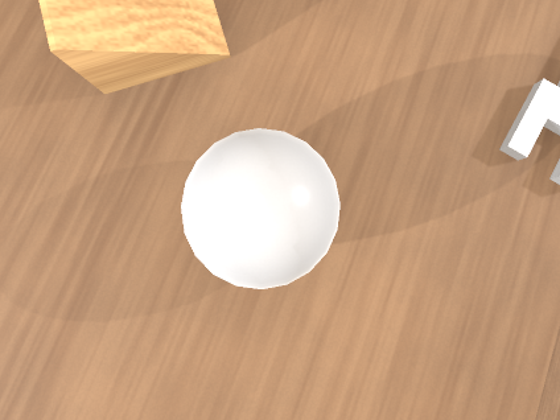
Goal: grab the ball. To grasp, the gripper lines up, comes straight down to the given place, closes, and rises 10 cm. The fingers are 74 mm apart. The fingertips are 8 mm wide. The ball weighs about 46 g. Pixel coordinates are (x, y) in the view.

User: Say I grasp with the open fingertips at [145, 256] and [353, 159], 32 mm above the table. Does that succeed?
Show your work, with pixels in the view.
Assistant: Way in: clear.
The fingers overlap it by 21 mm from their tips.
Width at the pads: 50 mm
Once gripped, the pads press on it about 10° from head-on.
Weight: about 46 g
Center of mass: [261, 206], 1 mm horizontally from the middle of where it's gripped
The pads can hold that.
Answer: Yes
